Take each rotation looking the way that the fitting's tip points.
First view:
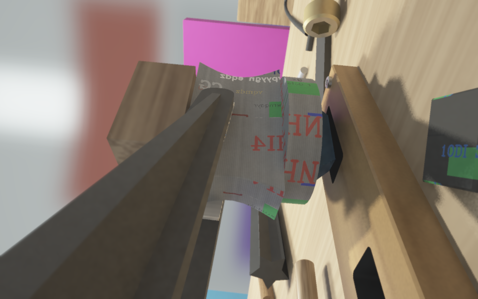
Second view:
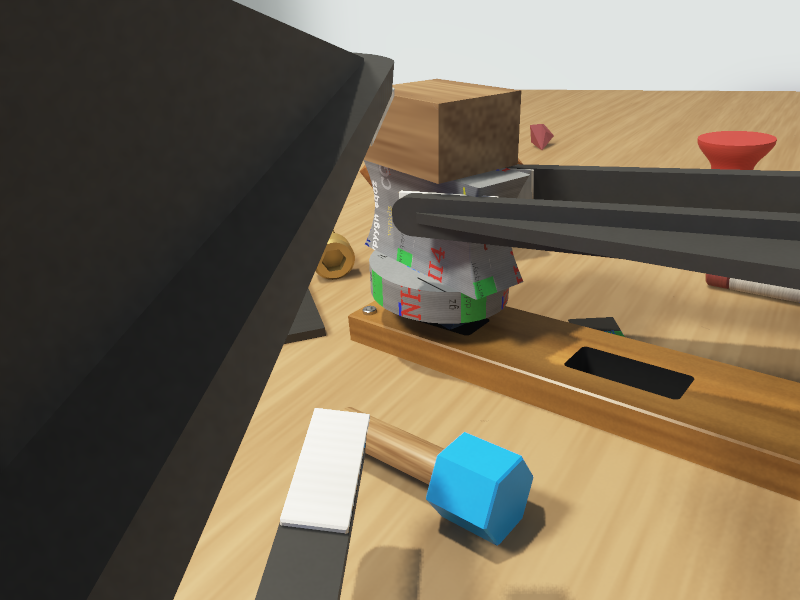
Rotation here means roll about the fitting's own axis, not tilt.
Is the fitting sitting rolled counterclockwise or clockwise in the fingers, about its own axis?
clockwise
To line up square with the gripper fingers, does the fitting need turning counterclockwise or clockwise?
counterclockwise
